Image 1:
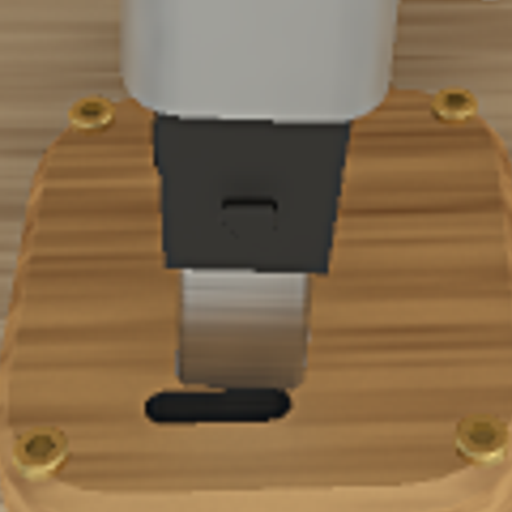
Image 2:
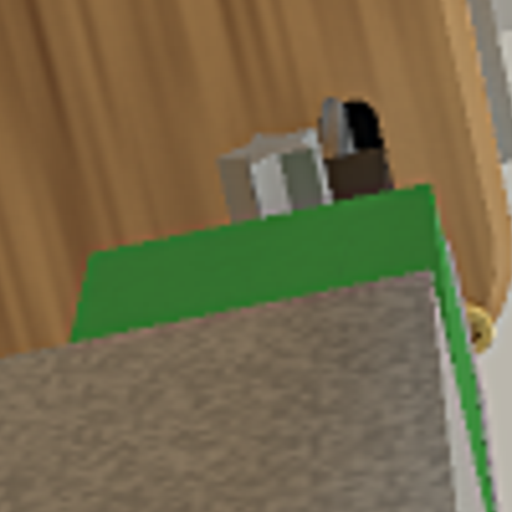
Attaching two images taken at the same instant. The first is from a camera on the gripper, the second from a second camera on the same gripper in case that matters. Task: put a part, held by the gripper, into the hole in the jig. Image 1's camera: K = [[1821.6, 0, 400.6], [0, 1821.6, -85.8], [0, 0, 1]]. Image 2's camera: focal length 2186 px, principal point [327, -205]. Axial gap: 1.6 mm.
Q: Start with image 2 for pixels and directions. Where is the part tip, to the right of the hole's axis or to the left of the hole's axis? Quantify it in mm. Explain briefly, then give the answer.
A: Tip at [344, 163], hole at [368, 173]
Gap along the axis ≈ 1.6 mm
Pushed straight in, it lands at [344, 155]
Its miss has a component of 22.8 px left
Scale that way ≈ 12.61 px/mm
Offset = 22.8 / 12.61 = 1.8 mm
Answer: 1.8 mm left
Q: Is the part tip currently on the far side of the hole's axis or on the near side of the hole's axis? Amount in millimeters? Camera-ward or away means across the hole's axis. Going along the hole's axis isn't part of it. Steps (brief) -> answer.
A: Image 2: tip at [344, 163], hole at [368, 173]
Image 1: tip at [240, 379], hole at [218, 406]
Let g be the gap along the axis, d the offset away from image 2's camera, and s the offset to the right in image 2
s ≈ -1.8 mm
In image 2 it looks -0.9 mm out along the axis: 0.4 g + 0.92 d + 0.01 s = -0.9
In image 1 it looks 2.0 mm out along the axis: 0.63 g + 0.23 d - 0.74 s = 2.0
Solving: g = 1.7 mm, d = -1.7 mm
Answer: 1.7 mm to the near side
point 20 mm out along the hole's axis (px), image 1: [202, 244]
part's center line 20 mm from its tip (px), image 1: [248, 215]
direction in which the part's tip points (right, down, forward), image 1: [-0.09, 0.81, 0.59]
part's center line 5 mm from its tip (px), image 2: [344, 184]
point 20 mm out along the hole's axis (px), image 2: [374, 288]
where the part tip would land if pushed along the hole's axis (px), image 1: [241, 391]
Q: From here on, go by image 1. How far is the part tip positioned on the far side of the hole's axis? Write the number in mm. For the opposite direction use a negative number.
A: 1.3
